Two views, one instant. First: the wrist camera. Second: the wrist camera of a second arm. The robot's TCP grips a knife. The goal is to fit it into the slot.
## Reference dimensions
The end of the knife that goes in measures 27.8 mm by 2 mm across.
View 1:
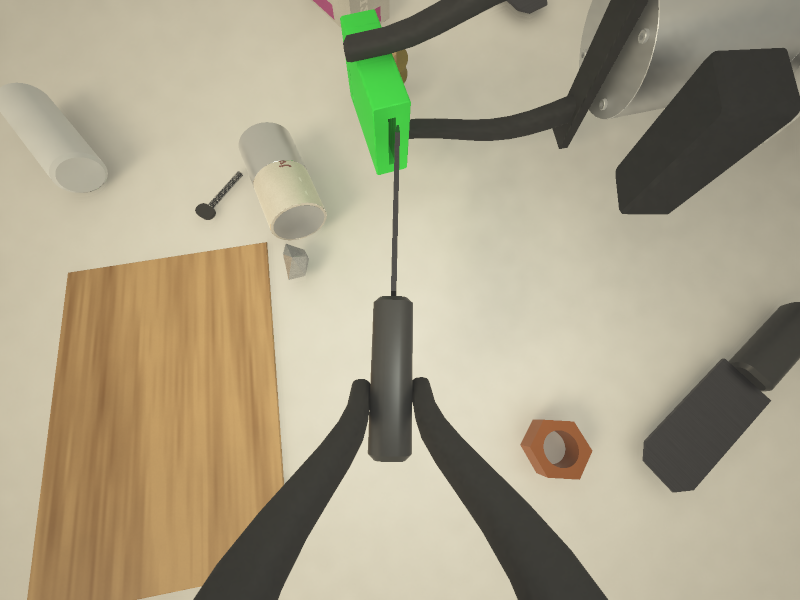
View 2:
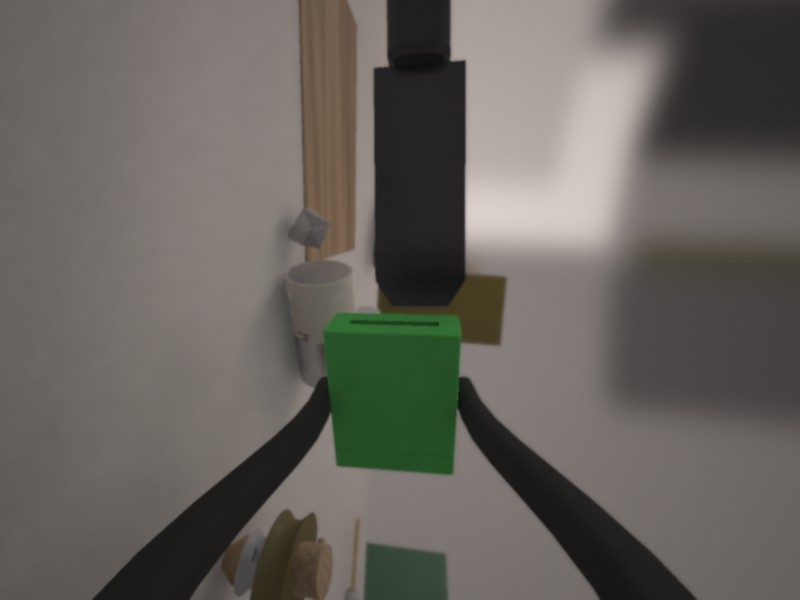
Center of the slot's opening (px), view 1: (392, 143)
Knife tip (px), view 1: (397, 140)
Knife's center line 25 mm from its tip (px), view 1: (396, 190)
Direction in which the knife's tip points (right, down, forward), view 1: [0.02, -0.97, 0.24]
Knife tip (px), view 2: (419, 306)
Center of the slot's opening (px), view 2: (393, 323)
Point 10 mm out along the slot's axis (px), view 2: (392, 293)
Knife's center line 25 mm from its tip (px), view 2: (419, 225)
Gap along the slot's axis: 6.2 mm
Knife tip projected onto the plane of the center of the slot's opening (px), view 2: (419, 324)
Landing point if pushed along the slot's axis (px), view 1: (393, 128)

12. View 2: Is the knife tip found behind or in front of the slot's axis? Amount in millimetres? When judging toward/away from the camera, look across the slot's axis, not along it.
In front, 1.2 mm

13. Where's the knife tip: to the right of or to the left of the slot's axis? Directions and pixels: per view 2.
Right

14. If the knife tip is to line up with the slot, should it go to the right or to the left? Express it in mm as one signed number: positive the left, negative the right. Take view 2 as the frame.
+8.5

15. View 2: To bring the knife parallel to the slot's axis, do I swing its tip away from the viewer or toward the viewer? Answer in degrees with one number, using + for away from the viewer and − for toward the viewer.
+18

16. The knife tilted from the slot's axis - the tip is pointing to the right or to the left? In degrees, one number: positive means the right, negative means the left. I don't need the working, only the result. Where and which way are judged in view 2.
0

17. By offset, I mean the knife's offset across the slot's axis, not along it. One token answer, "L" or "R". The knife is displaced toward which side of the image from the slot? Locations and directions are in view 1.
R

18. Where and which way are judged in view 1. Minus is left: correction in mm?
-2.6 mm
